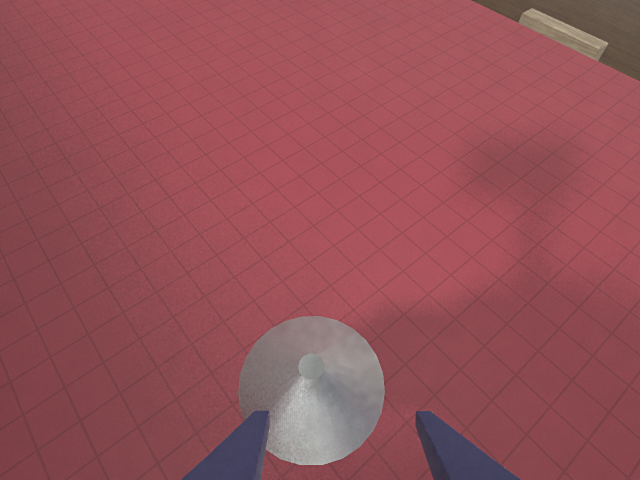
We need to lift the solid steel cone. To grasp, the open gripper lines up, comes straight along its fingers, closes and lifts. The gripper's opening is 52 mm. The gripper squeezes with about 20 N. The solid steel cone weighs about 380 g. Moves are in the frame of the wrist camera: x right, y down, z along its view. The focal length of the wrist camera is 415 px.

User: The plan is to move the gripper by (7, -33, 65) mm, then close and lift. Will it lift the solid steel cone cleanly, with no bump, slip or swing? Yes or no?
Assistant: No

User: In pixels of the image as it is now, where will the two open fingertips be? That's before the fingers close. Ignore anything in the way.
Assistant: (299, 299) and (400, 299)

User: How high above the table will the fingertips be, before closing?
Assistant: 29 mm
